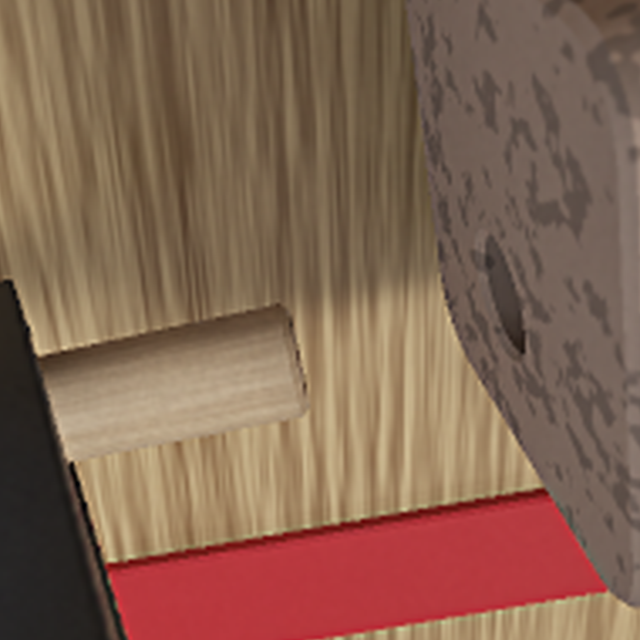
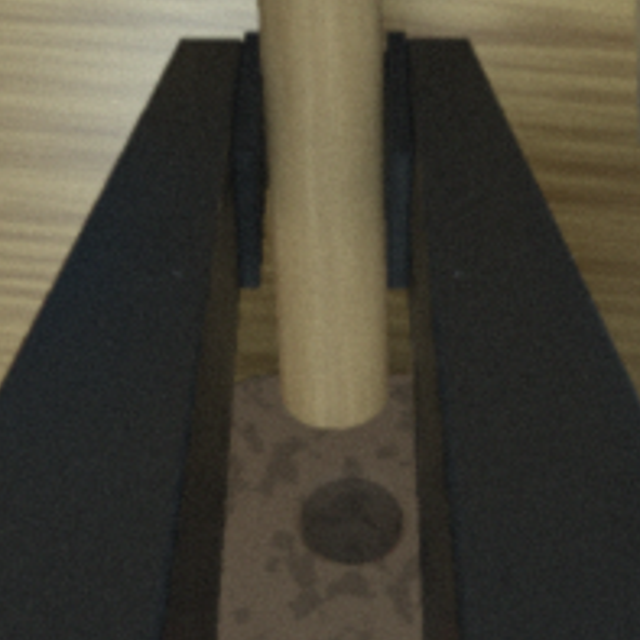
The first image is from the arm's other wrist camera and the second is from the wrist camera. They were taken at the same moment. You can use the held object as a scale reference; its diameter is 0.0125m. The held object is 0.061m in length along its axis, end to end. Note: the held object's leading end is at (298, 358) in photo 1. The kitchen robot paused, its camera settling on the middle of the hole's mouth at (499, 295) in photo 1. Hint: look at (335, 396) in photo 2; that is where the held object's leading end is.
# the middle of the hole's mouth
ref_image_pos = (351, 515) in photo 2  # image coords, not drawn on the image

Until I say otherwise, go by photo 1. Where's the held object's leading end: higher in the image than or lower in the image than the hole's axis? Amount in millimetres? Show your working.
Leading end at (298, 358), hole at (499, 295)
Gap along the axis ≈ 21.3 mm
Pushed straight in, it lands at (497, 305)
Its miss has a component of 9.3 px down in the image
Scale that way ≈ 9.53 px/mm
Offset = 9.3 / 9.53 = 1.0 mm
So: 1.0 mm lower
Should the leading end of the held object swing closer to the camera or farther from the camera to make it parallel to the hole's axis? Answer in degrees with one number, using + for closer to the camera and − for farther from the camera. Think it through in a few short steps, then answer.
If it were straight, the held object would be seen about 85° from end-on
It's seen about 92° from end-on
Its tail end leans 92 - 85 = 7° farther from the camera, so its leading end points closer to the camera
So: -7
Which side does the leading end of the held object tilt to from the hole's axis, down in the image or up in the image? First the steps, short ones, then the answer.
Leading end at (298, 358)
20 mm back along its center line: (118, 395)
If it were straight, that would be at (118, 406)
The difference has a component of 10.2 px up in the image
At about 9.05 px/mm, that's 10.2 / 9.05 = 1.1 mm
Its tail end leans asin(1.1 / 20) = 3° that way, so its leading end points down in the image
So: down
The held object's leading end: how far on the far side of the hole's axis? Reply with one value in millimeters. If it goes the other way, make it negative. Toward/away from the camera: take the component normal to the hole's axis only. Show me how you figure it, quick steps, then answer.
Photo 1: leading end at (298, 358), hole at (499, 295)
Photo 2: leading end at (335, 396), hole at (351, 515)
Let g be the gap along the axis, d the offset away from photo 1's camera, and s the offset downward in photo 1
s ≈ 1.0 mm
In photo 1 it looks 21.2 mm out along the axis: 0.97 g + 0.23 d = 21.2
In photo 2 it looks -2.0 mm across the axis (right is positive): -0.6 d - 0.8 s = -2.0
Solving: g = 21.4 mm, d = 2.0 mm
So: 2.0
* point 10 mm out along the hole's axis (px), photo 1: (403, 321)
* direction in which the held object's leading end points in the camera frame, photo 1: [0.95, -0.20, -0.25]
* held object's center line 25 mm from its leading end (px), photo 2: (328, 222)
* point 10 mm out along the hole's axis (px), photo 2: (352, 465)
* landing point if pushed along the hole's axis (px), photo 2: (335, 508)
